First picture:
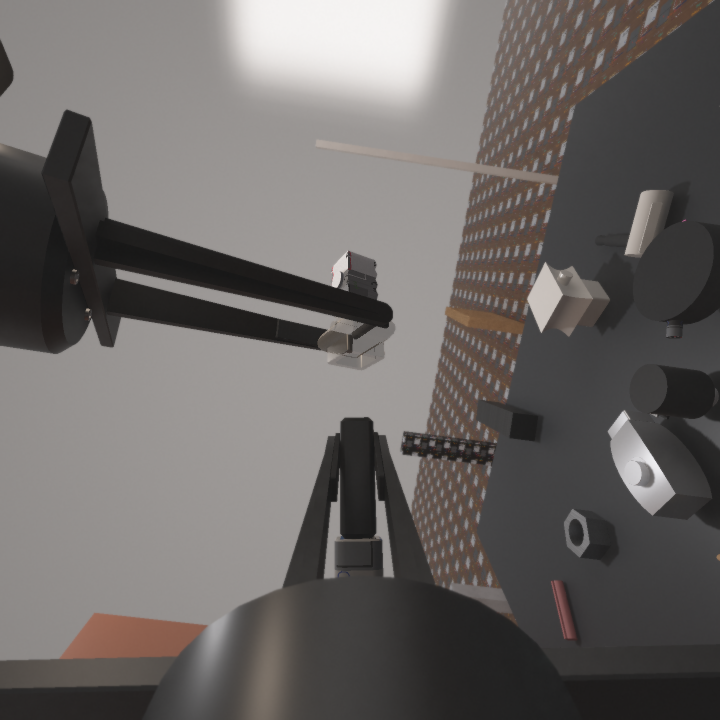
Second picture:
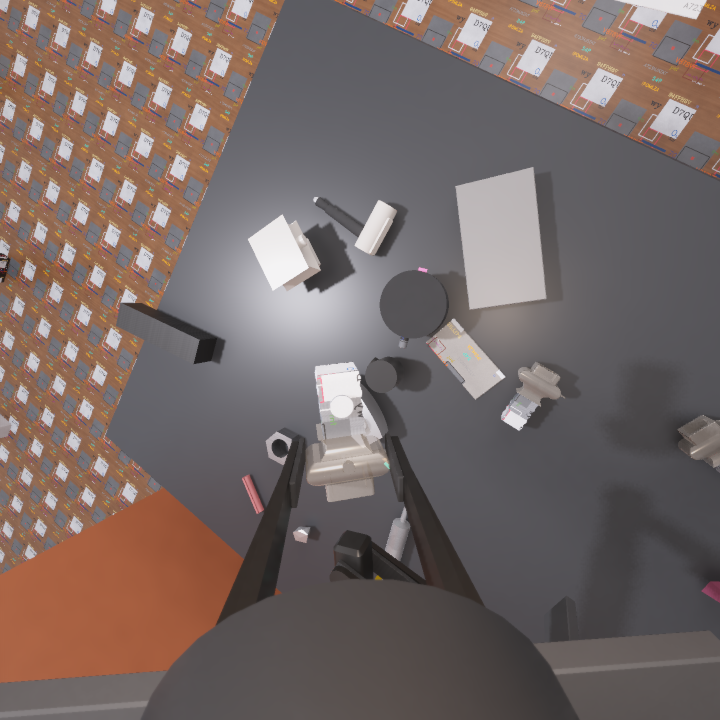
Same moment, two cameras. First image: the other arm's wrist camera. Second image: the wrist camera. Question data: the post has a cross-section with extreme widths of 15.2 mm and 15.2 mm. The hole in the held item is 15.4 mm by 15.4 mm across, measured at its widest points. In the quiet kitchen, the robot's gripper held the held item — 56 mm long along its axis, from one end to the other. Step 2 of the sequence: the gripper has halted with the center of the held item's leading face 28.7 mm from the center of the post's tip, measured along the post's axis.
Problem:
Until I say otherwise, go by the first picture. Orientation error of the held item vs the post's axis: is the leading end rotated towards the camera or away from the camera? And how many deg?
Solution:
2 deg towards

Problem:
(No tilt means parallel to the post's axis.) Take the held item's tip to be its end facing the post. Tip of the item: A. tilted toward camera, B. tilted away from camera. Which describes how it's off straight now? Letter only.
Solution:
A

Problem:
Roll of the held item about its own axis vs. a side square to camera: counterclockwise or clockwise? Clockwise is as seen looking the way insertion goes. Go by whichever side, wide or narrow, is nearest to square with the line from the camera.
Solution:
counterclockwise

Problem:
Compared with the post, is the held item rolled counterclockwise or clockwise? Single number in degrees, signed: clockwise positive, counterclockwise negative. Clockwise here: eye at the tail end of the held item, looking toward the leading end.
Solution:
-32

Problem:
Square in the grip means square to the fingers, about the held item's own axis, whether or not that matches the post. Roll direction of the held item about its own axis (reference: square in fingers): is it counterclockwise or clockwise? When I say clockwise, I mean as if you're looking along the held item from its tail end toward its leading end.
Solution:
counterclockwise

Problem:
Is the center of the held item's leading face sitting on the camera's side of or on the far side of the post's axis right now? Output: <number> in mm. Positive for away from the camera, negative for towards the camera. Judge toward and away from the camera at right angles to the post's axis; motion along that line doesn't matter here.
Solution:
0.0

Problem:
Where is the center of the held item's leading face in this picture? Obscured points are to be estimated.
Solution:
(355, 360)

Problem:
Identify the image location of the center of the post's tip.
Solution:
(356, 419)

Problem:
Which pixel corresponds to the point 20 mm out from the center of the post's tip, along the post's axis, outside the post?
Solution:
(356, 378)

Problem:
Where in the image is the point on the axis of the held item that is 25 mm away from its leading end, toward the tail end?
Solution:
(354, 315)

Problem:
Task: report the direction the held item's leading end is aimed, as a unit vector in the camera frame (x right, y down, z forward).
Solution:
[0.03, 0.93, -0.36]

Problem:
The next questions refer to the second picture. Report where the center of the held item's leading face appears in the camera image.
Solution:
(348, 486)

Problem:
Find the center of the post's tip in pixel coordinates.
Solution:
(352, 539)

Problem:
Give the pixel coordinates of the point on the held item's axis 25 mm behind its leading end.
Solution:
(343, 435)

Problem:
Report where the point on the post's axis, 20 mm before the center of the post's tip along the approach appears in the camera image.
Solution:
(350, 502)

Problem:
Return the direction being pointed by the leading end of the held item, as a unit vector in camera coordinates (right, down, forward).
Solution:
[0.09, 0.97, 0.24]

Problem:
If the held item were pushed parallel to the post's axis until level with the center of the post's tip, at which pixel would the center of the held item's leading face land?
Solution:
(352, 539)

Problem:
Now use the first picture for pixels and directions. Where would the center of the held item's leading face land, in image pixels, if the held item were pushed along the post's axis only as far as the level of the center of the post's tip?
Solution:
(356, 419)

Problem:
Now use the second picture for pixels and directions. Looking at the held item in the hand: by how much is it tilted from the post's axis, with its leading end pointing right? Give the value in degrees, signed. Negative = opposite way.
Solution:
2

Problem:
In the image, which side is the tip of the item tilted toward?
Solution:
Right
